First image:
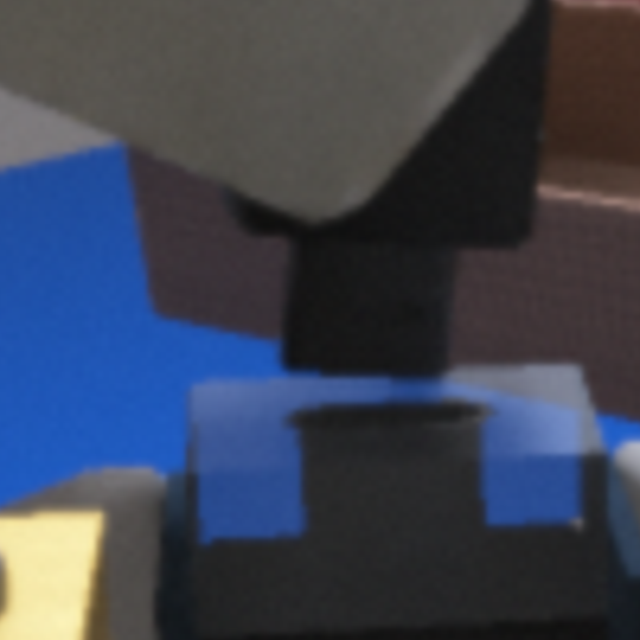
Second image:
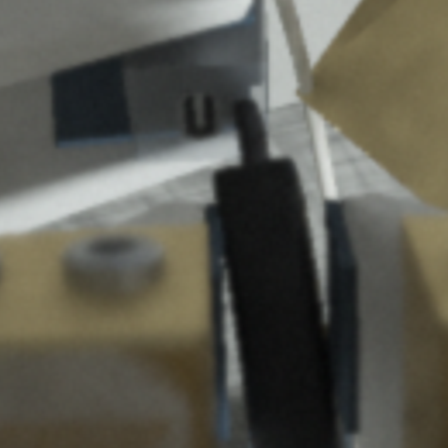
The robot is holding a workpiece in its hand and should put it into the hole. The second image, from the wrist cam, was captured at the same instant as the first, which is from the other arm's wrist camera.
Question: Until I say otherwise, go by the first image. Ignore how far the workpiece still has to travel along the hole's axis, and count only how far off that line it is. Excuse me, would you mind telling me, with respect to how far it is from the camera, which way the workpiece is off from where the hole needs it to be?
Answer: Too far from the camera
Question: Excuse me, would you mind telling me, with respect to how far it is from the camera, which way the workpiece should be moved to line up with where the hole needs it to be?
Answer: Nearer the camera
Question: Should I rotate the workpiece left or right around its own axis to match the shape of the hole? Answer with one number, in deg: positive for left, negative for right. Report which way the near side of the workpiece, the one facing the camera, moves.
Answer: +7
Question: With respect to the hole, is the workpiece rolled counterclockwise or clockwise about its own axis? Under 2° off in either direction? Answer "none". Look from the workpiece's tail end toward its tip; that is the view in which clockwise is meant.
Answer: Counterclockwise
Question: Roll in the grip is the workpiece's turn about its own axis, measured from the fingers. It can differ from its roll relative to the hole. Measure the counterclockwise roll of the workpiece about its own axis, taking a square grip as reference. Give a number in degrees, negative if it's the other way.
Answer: +7
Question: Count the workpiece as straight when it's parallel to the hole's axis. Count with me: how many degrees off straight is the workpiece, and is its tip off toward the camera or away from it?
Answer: 6 degrees, toward the camera.
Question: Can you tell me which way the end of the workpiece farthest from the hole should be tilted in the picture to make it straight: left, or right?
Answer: Left
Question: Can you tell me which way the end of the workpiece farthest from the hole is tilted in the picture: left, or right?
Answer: Right
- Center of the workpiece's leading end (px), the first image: (363, 373)
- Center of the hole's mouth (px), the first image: (390, 415)
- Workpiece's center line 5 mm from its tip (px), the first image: (371, 272)
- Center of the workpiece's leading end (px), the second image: (248, 114)
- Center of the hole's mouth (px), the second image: (199, 116)
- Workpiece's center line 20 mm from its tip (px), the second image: (280, 318)
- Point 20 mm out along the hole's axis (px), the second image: (207, 312)
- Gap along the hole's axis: 0.7 mm
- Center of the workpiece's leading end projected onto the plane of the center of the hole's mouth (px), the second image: (248, 108)
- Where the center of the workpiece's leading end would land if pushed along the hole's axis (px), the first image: (363, 386)
